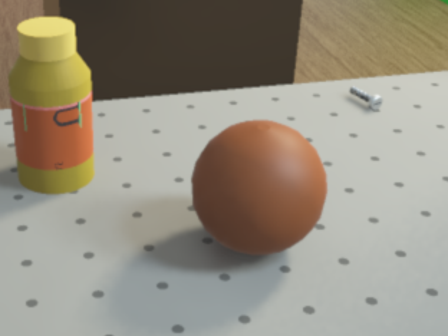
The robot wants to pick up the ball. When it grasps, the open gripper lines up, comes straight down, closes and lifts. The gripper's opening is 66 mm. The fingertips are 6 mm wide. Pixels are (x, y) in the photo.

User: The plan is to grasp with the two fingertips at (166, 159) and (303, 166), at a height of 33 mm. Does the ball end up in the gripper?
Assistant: No.
